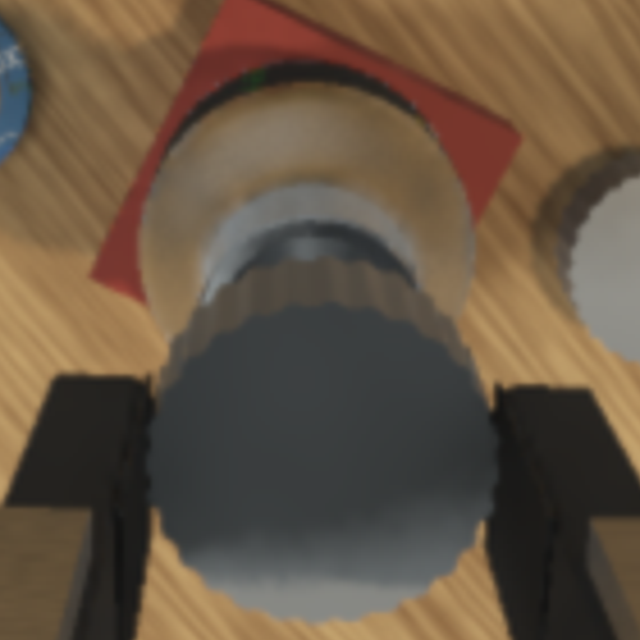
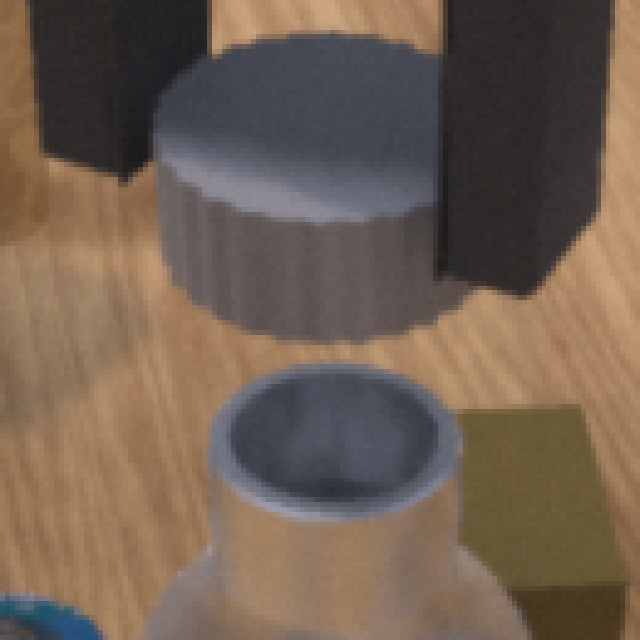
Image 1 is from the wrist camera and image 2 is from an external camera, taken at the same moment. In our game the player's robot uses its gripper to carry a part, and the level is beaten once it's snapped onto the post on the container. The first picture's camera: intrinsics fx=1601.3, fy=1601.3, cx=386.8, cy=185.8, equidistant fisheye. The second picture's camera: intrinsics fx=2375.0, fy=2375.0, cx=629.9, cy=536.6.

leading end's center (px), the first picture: (318, 412)
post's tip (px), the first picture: (312, 329)
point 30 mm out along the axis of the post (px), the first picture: (318, 406)
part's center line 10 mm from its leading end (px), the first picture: (321, 446)
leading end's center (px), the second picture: (330, 242)
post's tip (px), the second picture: (334, 435)
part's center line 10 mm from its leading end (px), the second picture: (328, 170)
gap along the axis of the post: 29 mm
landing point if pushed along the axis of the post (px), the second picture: (331, 439)
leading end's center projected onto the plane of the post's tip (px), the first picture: (312, 336)
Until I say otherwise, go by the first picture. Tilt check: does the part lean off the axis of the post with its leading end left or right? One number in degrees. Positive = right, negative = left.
0
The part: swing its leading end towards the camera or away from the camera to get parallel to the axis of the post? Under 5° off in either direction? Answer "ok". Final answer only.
ok
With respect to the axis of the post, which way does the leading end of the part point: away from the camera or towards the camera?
towards
